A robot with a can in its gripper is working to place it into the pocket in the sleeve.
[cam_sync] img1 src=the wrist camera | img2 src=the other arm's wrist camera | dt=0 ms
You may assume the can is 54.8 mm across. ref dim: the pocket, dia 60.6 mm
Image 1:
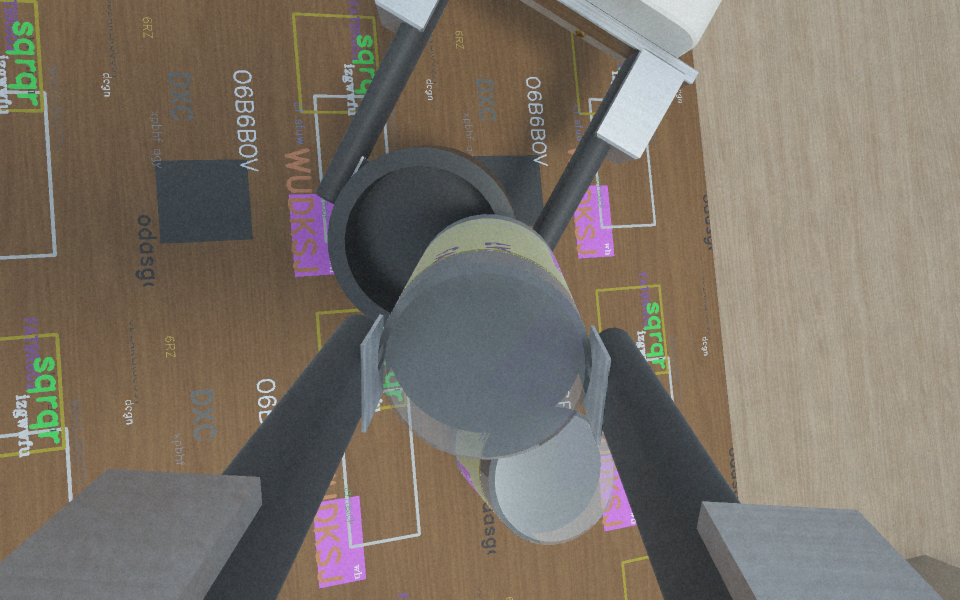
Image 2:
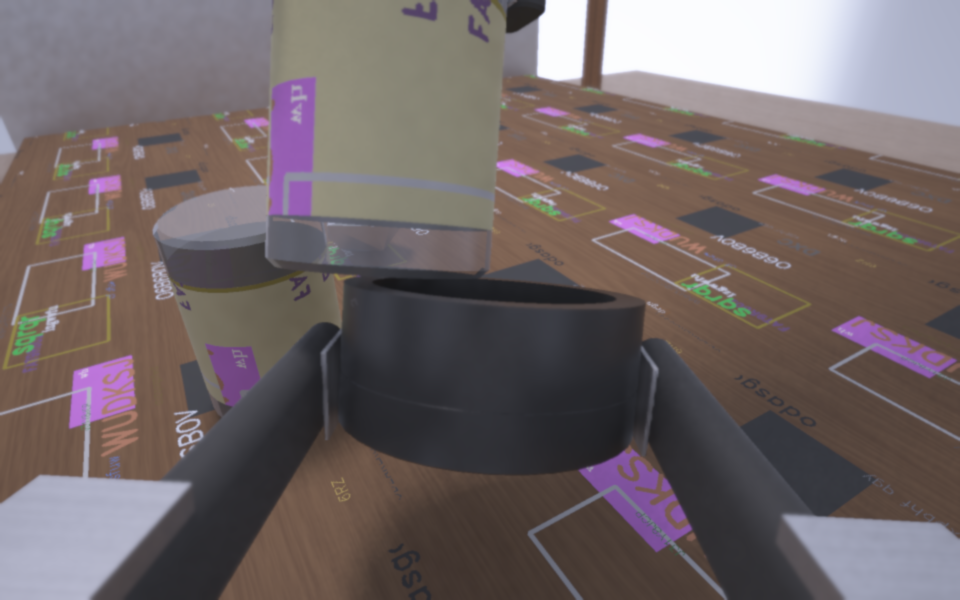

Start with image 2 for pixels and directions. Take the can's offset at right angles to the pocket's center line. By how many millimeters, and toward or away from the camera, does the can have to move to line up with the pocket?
2.7 mm toward the camera.

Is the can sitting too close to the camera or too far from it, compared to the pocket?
Too far

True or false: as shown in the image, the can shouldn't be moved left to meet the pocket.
True
